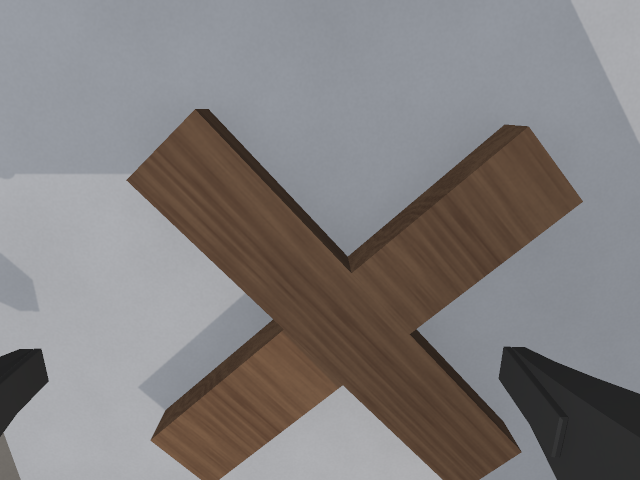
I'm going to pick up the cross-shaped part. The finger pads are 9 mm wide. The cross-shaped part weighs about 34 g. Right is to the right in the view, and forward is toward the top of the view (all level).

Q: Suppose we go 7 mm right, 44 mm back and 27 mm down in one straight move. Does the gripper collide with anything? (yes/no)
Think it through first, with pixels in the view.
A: Path of the gripper's tip: (274, 363) to (306, 429)
Height above the table: 15 mm to -12 mm
After 19 mm, a finger hits the cross-shaped part at (495, 426).
Answer: yes
